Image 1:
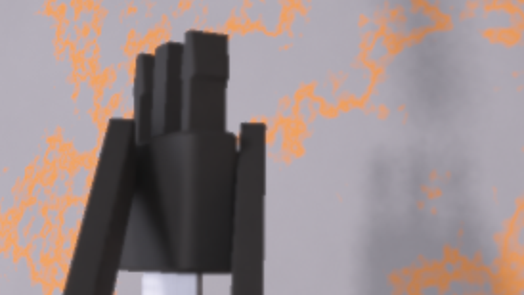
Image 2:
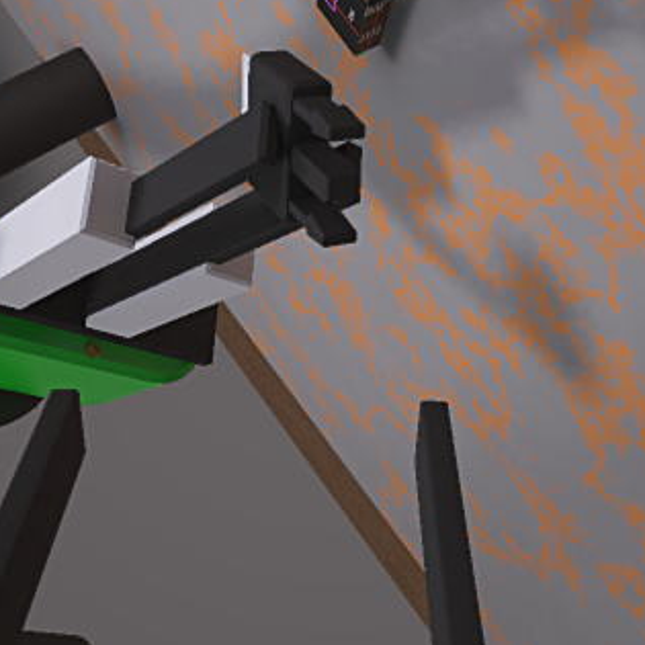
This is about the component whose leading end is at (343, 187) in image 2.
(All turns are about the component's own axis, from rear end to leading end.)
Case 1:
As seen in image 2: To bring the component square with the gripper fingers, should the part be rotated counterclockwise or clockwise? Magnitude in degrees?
clockwise, 29 deg
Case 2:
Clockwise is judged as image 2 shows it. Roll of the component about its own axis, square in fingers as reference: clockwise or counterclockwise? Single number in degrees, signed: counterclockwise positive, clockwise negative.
29
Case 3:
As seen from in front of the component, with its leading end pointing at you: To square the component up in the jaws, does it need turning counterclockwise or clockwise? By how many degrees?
clockwise, 29 deg
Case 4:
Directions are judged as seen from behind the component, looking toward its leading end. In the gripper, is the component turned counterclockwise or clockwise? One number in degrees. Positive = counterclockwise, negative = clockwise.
-29
